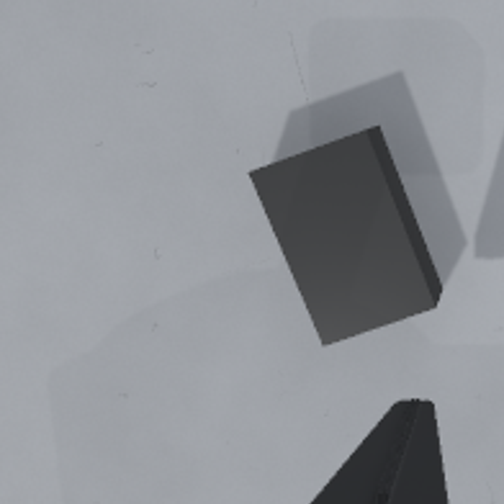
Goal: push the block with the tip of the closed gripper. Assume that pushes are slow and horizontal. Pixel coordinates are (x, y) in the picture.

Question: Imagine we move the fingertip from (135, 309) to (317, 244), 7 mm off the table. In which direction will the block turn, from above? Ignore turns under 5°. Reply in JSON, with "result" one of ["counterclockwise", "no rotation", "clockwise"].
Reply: {"result": "no rotation"}

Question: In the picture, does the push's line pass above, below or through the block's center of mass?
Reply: Through it

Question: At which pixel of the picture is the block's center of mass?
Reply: (351, 234)
